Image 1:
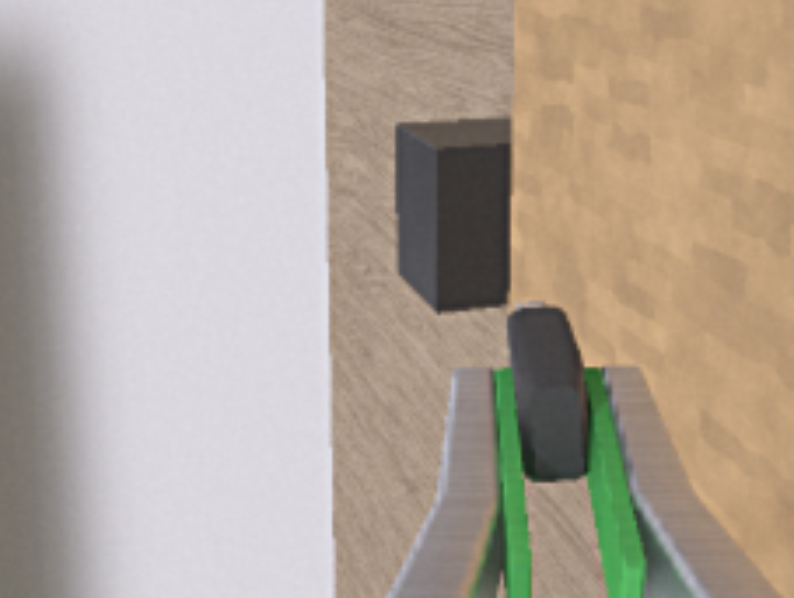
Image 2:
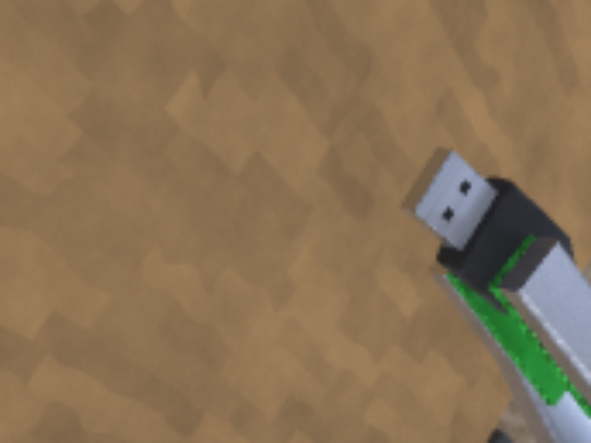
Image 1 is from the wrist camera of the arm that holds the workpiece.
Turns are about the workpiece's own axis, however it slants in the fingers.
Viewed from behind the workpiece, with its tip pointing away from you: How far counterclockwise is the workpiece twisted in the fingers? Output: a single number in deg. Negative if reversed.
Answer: 4.3
